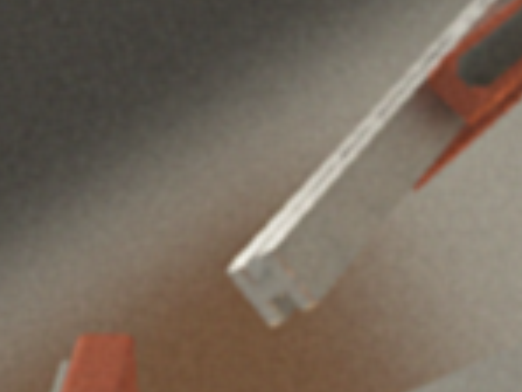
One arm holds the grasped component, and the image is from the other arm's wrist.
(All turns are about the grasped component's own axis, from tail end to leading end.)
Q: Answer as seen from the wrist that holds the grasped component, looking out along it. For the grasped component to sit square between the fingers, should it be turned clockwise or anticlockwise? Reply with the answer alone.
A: Clockwise
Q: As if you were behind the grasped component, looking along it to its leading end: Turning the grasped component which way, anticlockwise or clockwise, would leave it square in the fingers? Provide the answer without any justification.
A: Clockwise
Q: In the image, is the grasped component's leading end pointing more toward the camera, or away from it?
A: Toward
